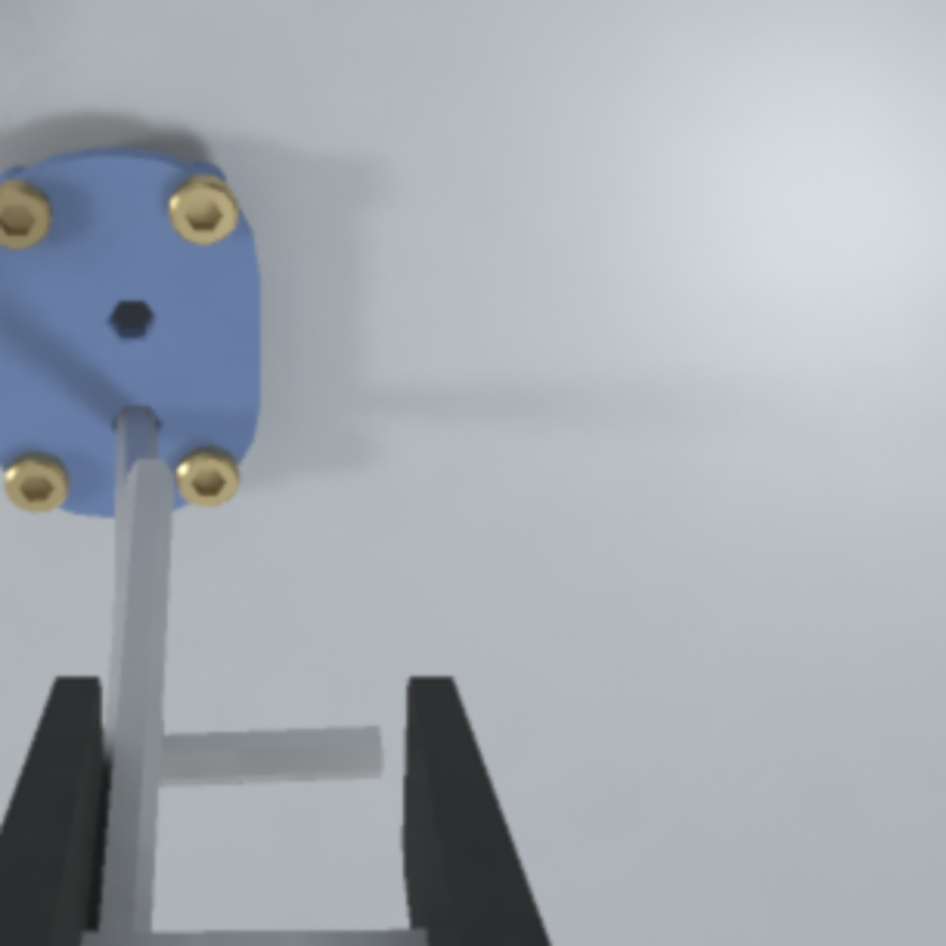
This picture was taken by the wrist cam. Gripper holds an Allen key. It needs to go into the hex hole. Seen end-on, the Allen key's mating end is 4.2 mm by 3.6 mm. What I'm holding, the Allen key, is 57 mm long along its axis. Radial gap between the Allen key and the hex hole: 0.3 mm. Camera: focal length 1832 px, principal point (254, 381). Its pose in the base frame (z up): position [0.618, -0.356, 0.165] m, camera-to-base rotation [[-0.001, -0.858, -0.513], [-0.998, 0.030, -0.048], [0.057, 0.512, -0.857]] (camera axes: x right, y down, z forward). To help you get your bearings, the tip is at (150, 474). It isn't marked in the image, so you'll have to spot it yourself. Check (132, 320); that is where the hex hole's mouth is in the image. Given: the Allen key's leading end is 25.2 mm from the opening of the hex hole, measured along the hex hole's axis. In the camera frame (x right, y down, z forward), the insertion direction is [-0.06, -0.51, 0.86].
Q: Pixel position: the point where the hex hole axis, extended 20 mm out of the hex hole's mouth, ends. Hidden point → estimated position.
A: (132, 428)
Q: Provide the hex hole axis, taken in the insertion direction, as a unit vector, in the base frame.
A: [0.00, 0.00, -1.00]
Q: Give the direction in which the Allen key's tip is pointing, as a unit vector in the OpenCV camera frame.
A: [-0.01, -0.51, 0.86]
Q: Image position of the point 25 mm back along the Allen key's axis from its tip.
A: (138, 655)
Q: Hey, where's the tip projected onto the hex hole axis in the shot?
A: (132, 459)
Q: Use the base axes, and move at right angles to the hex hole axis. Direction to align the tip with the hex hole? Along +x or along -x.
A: +x
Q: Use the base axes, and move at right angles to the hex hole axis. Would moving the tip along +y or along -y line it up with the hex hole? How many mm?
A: 2 mm +y
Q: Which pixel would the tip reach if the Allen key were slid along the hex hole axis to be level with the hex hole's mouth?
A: (148, 333)
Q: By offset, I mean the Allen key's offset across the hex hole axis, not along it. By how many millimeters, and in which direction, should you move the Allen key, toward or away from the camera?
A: 2 mm toward the camera
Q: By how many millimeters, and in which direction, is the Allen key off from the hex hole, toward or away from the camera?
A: 2 mm away from the camera
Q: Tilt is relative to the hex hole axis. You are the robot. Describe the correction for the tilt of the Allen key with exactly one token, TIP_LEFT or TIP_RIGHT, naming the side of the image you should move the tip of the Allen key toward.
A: TIP_LEFT
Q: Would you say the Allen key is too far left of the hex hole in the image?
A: No
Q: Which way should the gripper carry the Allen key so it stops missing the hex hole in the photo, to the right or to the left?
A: It should carry it to the left.
